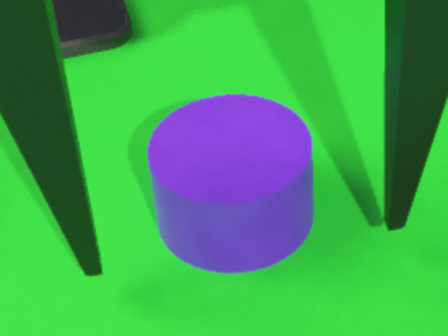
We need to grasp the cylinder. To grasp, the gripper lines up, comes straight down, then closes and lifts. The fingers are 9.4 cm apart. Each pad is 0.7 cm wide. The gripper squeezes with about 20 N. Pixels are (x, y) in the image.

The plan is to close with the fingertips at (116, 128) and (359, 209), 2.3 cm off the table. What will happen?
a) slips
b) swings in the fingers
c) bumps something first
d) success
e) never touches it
d
